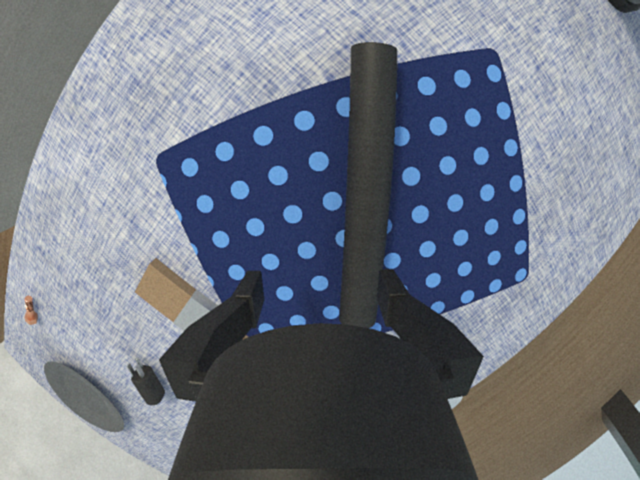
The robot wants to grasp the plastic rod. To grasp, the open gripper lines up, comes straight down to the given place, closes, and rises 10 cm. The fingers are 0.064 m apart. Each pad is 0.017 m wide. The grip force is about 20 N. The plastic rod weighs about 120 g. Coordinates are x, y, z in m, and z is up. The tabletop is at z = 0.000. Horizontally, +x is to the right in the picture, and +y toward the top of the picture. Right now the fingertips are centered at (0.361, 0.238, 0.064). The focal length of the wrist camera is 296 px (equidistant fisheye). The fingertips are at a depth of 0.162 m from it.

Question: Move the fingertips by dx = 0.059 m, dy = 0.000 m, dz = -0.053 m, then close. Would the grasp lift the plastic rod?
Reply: No

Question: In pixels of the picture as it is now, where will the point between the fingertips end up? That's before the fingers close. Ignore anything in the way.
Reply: (401, 248)

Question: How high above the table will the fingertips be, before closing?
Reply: 0.012 m

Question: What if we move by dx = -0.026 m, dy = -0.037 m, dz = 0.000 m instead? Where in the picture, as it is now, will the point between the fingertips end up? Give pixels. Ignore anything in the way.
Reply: (277, 336)

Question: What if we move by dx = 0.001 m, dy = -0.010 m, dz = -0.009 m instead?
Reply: (321, 292)

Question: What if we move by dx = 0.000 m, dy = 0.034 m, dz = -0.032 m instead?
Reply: (320, 210)

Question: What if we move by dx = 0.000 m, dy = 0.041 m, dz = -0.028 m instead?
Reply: (320, 201)

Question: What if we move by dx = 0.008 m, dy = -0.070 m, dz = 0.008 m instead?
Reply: (333, 382)

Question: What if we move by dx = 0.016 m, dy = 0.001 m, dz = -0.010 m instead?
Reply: (348, 276)

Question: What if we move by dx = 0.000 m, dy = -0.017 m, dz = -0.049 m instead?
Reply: (320, 271)

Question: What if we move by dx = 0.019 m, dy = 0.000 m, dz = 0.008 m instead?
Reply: (357, 293)
